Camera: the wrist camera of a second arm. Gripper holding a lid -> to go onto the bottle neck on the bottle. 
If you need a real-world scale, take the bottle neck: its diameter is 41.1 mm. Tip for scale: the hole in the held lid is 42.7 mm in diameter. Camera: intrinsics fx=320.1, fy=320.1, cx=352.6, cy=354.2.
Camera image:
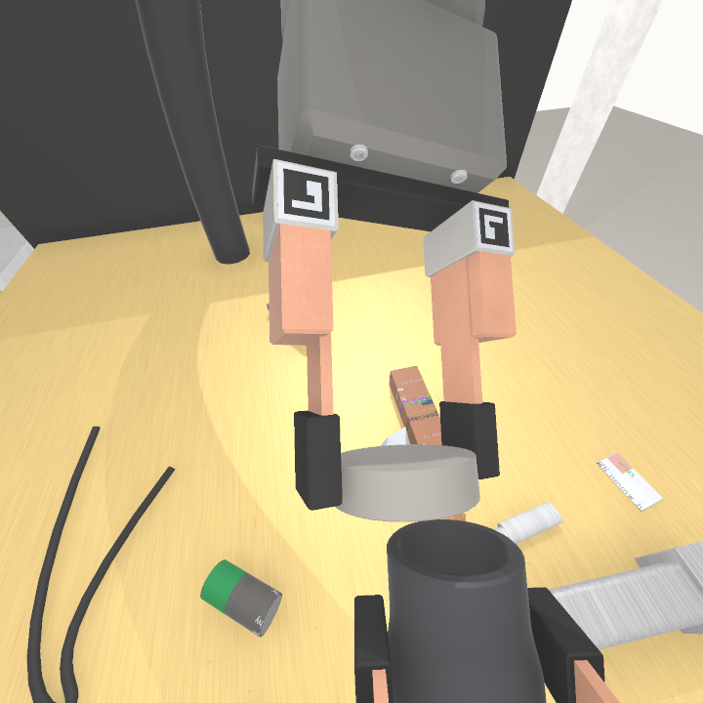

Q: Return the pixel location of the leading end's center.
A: [403, 494]
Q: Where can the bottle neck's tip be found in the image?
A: [451, 544]
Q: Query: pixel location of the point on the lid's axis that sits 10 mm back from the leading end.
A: [400, 462]
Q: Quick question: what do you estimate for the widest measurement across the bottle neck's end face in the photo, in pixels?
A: 133 px
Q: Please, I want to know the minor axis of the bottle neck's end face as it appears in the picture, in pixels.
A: 61 px
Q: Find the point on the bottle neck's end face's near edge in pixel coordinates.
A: [459, 582]
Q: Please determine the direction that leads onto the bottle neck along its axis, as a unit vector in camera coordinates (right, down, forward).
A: [0.04, 0.99, -0.10]
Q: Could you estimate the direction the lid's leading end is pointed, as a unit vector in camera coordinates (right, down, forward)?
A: [0.06, 0.99, -0.14]
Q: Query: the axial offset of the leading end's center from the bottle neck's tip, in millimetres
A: 16.6 mm
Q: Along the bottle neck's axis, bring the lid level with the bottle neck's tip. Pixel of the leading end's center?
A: [406, 550]
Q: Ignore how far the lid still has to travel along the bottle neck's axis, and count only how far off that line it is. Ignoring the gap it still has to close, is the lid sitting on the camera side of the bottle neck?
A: Yes
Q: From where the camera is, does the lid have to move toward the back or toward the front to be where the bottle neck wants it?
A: back
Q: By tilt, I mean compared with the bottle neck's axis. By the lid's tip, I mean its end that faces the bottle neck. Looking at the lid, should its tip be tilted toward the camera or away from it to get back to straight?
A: away
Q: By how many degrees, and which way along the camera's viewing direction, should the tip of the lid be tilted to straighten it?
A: 2° away from the camera
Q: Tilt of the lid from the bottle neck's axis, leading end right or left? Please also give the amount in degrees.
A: right, 1°
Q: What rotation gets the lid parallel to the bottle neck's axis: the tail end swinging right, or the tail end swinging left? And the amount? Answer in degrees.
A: right, 1°
